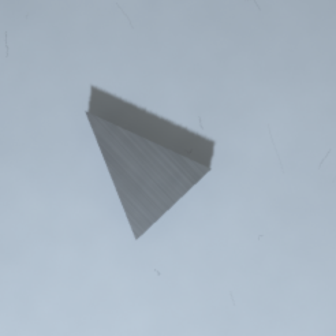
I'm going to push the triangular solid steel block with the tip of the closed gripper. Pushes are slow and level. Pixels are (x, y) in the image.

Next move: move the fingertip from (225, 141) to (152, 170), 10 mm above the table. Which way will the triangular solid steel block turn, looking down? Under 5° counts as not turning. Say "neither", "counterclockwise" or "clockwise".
clockwise
